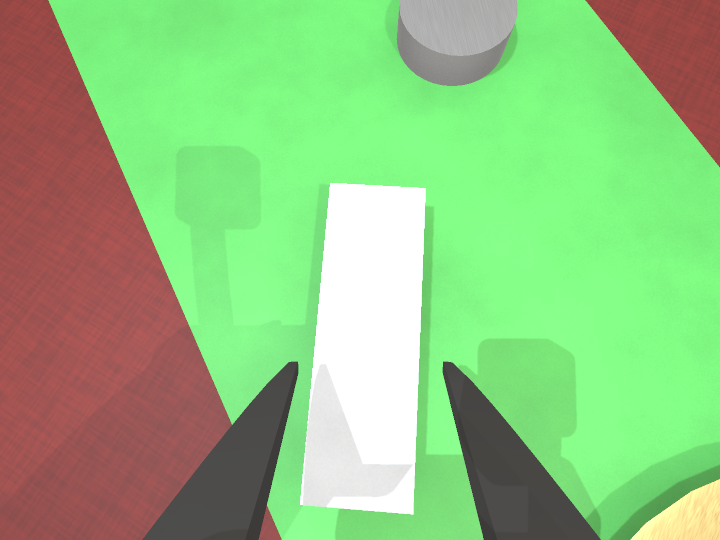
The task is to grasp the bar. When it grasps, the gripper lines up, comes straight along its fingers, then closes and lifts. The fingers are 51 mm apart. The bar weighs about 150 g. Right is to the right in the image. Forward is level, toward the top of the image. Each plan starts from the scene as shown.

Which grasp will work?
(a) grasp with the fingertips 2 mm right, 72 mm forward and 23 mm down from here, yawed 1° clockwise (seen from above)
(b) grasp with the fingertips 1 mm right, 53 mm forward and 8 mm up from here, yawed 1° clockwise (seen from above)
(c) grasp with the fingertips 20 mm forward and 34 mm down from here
(c)

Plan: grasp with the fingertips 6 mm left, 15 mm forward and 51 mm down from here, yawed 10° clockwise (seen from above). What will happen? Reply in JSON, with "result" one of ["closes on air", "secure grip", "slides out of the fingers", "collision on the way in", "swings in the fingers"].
{"result": "collision on the way in"}

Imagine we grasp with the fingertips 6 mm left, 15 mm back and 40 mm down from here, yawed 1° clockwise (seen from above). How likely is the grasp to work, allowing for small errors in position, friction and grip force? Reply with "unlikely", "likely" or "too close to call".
too close to call

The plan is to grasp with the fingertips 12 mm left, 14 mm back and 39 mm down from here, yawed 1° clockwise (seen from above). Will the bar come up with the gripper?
No

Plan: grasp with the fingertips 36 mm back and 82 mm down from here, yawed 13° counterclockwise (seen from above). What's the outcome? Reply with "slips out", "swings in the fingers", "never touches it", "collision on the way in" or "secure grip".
collision on the way in
